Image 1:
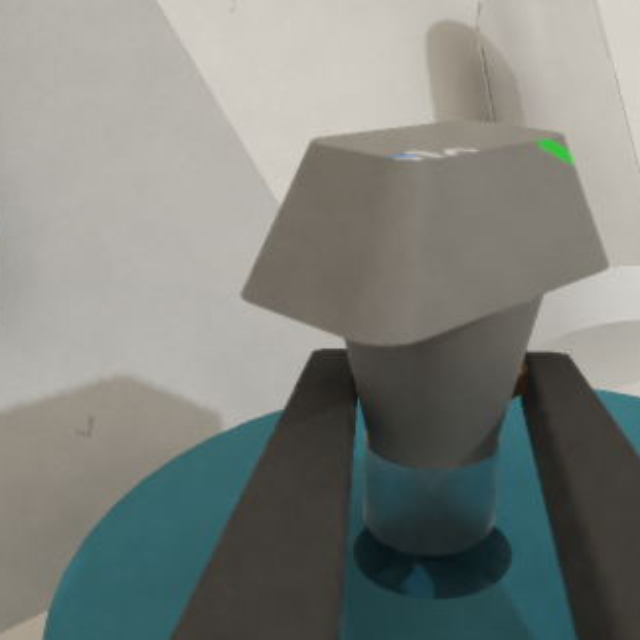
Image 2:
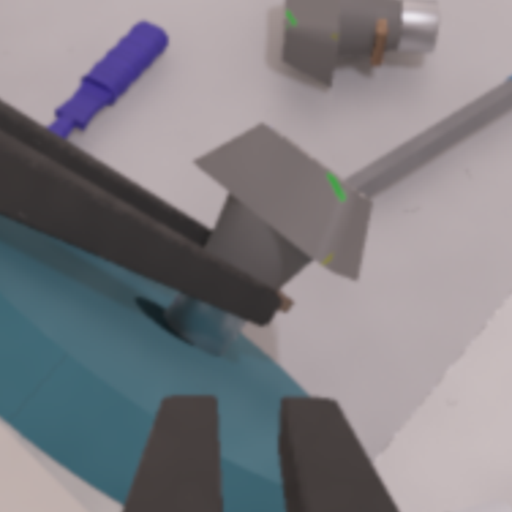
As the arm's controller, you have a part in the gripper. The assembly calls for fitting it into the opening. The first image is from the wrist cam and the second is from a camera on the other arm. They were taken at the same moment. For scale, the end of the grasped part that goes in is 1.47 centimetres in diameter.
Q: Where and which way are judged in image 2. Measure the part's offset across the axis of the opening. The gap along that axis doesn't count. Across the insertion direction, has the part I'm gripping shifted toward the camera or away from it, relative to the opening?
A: It has shifted away from the camera.
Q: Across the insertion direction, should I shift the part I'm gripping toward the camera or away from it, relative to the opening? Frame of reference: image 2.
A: I should shift it toward the camera.
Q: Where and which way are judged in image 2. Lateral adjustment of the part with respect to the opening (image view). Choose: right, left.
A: Left
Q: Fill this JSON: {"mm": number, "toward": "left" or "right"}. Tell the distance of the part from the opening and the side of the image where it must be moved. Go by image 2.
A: {"mm": 5.4, "toward": "left"}
